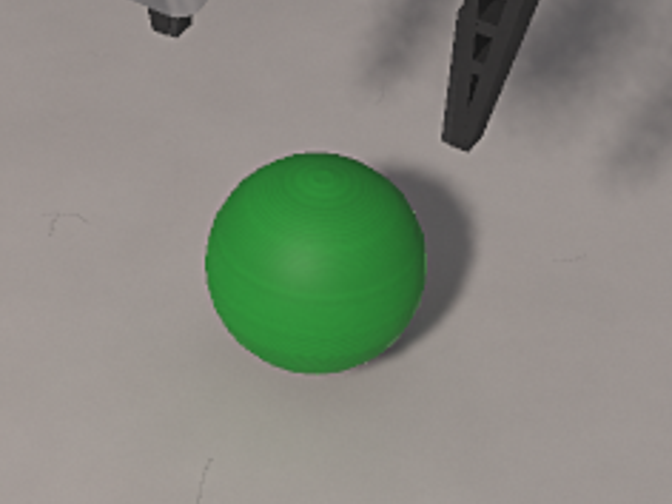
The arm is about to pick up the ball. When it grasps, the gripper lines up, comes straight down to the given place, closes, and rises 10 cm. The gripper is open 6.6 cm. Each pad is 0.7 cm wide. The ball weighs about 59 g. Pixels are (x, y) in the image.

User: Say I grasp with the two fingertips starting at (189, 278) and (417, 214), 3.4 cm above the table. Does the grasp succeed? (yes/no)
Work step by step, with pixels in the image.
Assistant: Way in: clear.
The fingers overlap it by 2.3 cm from their tips.
Width at the pads: 5.5 cm
Once gripped, the pads press on it about 10° from head-on.
Weight: about 59 g
Center of mass: (315, 263), 0.2 cm horizontally from the middle of where it's gripped
The pads can hold that.
Answer: yes
